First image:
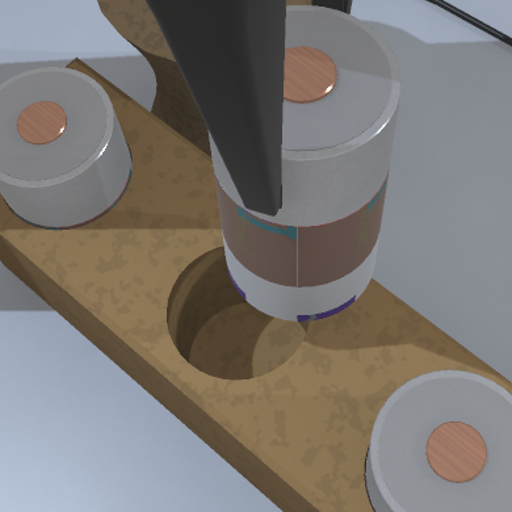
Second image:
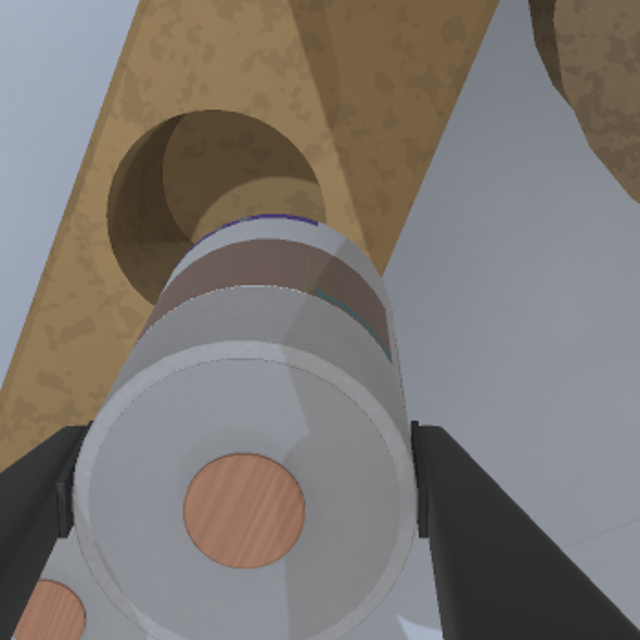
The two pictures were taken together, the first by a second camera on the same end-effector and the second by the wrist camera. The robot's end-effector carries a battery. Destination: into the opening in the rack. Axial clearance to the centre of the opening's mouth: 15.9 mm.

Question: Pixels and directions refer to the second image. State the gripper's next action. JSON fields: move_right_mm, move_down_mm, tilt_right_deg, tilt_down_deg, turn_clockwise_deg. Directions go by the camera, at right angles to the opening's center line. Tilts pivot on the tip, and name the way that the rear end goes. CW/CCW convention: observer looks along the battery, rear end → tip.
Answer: {"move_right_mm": -11.2, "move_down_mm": -12.0, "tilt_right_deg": -5, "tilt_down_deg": 0, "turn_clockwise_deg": 0}
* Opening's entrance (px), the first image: (238, 309)
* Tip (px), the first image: (300, 253)
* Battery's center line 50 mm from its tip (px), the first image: (301, 117)
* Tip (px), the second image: (276, 327)
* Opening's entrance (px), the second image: (215, 220)
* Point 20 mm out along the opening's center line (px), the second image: (189, 249)
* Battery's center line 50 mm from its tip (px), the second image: (252, 463)
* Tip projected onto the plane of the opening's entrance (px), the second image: (290, 298)
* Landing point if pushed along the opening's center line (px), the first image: (302, 281)

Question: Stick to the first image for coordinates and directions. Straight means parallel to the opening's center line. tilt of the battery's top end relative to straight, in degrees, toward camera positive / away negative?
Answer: -4.2°

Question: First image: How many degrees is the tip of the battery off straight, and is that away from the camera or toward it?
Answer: 4.2°, toward the camera

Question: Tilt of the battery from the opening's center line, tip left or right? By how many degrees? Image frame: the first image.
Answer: Left, 2.3°

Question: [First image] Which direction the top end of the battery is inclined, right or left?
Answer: It is inclined to the right.
